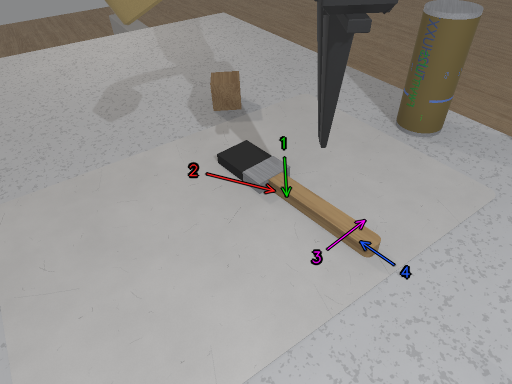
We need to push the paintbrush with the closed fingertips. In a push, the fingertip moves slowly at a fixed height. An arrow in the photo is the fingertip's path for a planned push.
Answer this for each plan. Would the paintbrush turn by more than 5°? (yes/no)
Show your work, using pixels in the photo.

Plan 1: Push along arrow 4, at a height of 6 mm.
Center of mass: (279, 183)
Path: (393, 264) to (361, 242)
Looking along the push, its line passes 3 mm left of the center of mass.
That leaves almost no lever to turn it.
Answer: no
